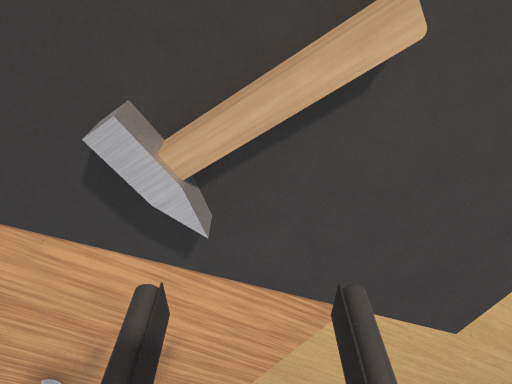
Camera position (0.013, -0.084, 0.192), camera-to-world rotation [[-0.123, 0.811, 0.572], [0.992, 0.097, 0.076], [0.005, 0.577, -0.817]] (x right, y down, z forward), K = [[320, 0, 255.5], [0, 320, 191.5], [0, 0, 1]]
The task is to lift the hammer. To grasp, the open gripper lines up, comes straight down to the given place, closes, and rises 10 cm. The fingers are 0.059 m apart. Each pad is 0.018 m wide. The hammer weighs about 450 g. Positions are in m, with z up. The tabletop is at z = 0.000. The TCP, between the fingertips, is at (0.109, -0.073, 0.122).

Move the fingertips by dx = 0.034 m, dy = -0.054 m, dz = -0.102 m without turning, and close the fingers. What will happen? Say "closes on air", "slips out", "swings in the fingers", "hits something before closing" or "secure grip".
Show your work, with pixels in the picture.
Open fingertips: (119, 192) and (209, 193)
Their height above the table: 0.020 m
Way in: clear.
The fingers overlap it by 0.006 m from their tips.
Width at the pads: 0.035 m
Once gripped, the pads press on it about 5° from head-on.
Weight: about 450 g
Center of mass: (164, 162), 0.019 m horizontally from the middle of where it's gripped
The pads can hold that.
Answer: secure grip

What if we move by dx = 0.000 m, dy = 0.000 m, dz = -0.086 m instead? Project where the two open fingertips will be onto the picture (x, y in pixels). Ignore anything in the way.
(200, 170) and (303, 171)

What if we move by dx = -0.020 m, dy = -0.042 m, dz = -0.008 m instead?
(38, 228) and (219, 230)

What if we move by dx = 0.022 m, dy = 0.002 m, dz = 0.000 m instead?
(174, 334) and (324, 335)

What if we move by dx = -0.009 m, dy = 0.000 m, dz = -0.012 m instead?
(173, 255) and (333, 256)
